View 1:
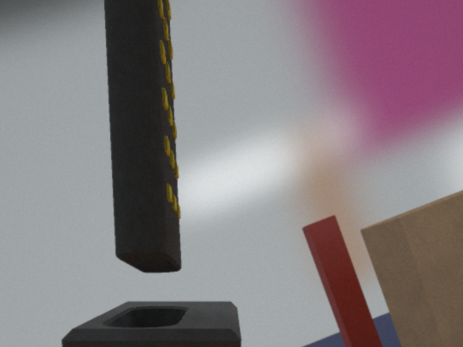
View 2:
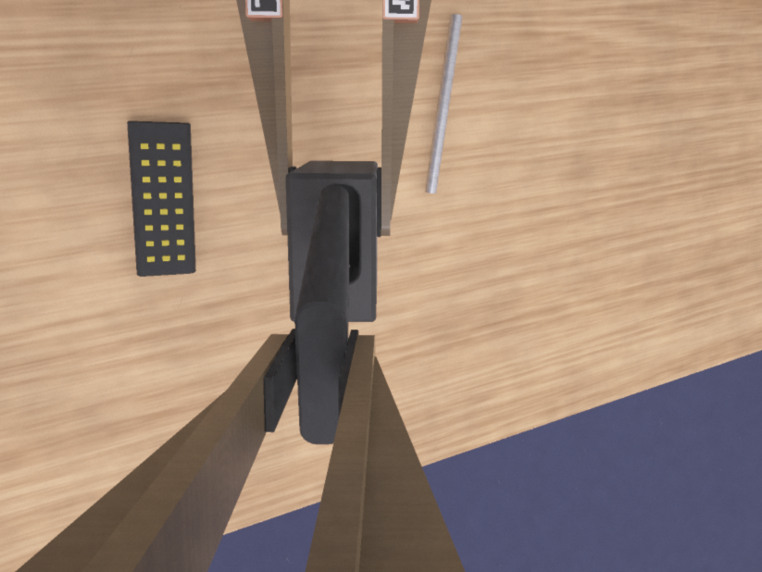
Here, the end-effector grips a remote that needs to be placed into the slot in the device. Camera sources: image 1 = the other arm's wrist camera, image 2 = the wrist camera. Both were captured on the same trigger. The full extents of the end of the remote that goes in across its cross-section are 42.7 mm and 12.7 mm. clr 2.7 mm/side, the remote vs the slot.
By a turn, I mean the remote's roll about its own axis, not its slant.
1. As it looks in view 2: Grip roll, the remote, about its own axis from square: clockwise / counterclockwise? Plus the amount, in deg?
0°

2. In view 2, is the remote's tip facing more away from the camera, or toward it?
away
